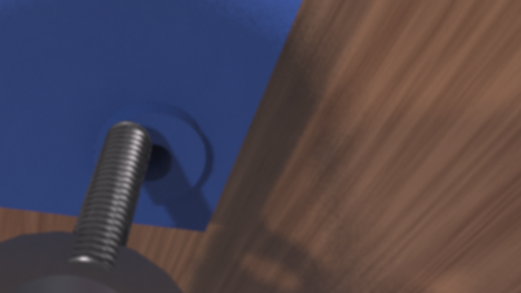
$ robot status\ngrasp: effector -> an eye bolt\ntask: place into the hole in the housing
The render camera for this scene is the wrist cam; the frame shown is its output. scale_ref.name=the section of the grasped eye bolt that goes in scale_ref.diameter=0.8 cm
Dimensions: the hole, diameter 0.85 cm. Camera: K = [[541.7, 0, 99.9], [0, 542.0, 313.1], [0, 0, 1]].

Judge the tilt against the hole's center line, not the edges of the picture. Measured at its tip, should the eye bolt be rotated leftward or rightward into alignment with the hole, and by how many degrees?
Leftward, 11°

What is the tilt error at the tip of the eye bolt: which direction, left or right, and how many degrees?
Right, 11°

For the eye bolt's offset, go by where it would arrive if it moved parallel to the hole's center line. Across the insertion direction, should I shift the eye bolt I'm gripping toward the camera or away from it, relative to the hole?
I should shift it away from the camera.

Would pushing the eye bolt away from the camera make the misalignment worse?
No

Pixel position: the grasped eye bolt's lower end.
(129, 141)

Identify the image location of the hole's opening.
(149, 163)

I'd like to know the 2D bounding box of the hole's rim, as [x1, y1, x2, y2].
[125, 143, 172, 181]

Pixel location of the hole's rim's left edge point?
(125, 164)

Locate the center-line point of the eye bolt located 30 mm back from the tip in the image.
(88, 276)

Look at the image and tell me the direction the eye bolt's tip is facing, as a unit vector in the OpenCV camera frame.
[0.21, -0.79, 0.58]

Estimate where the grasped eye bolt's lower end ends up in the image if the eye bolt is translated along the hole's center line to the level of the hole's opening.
(128, 126)

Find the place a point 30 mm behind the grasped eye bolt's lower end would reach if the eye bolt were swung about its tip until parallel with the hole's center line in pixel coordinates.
(130, 279)
